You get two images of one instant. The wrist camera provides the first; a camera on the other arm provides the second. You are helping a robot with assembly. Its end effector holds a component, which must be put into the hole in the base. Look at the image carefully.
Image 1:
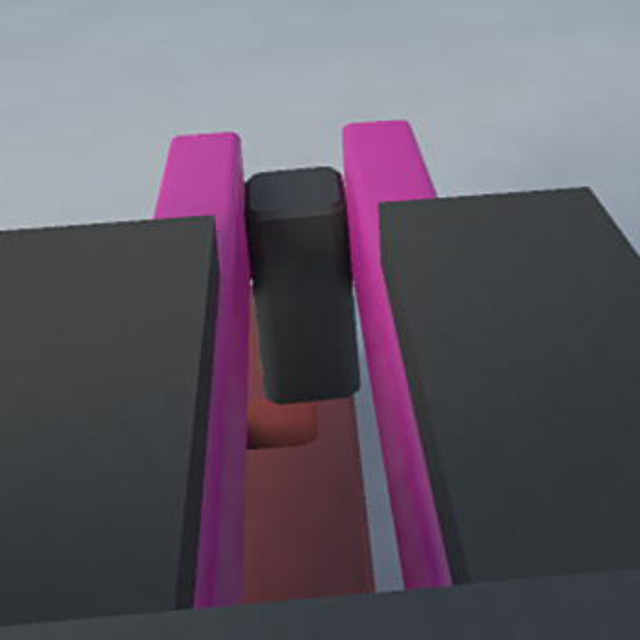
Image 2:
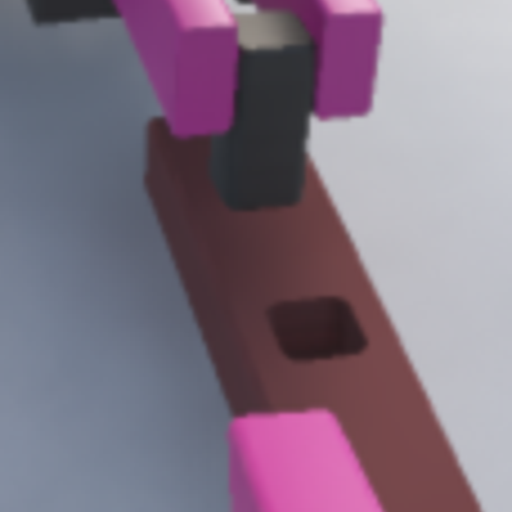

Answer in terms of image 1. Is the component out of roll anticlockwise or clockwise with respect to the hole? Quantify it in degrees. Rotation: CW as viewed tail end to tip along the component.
anticlockwise, 0.8°

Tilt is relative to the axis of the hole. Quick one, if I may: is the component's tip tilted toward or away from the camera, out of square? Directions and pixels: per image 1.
Away

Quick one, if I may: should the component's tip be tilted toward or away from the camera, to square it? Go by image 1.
Toward

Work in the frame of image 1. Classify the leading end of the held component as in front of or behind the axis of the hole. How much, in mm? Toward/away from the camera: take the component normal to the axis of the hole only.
in front, 14.8 mm

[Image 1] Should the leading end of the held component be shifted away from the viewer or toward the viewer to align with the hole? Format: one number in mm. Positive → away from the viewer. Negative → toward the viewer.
14.8

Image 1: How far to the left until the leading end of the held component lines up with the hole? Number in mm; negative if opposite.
5.8
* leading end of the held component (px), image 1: (311, 376)
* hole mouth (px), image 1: (270, 421)
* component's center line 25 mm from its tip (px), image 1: (294, 197)
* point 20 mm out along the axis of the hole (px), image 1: (260, 291)
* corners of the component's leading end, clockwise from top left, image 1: (270, 357), (349, 349), (355, 397), (271, 406)
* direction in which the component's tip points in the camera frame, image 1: [0.07, 0.93, 0.37]
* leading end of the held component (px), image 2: (255, 190)
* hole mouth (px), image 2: (316, 328)
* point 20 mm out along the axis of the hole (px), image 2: (330, 220)
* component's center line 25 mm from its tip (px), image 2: (267, 37)
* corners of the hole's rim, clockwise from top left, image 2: (261, 304), (345, 293), (373, 352), (286, 364)
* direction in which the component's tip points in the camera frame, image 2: [-0.04, 0.79, 0.61]
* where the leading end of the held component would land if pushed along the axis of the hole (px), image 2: (248, 269)
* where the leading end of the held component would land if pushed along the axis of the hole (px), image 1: (319, 480)

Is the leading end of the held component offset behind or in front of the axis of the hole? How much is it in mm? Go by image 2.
behind, 11.5 mm

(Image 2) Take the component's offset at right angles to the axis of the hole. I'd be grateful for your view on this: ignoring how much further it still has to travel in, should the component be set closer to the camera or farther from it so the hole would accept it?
closer
